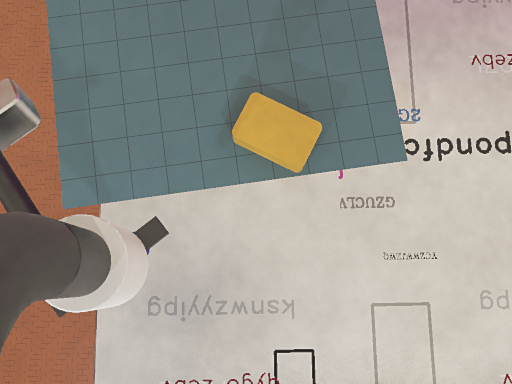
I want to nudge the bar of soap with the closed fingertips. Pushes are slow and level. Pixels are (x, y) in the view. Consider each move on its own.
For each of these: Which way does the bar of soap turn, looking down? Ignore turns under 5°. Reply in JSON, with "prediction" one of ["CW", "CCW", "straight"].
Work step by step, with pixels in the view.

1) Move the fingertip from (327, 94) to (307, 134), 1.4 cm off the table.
Center of mass: (276, 132)
Looking along the push, its line passes 2.9 cm left of the center of mass.
Pushing on the left turns it clockwise.
Answer: {"prediction": "CW"}

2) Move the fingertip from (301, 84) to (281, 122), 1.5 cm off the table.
Center of mass: (276, 132)
The line of the push goes through the center of mass.
That leaves almost no lever to turn it.
Answer: {"prediction": "straight"}
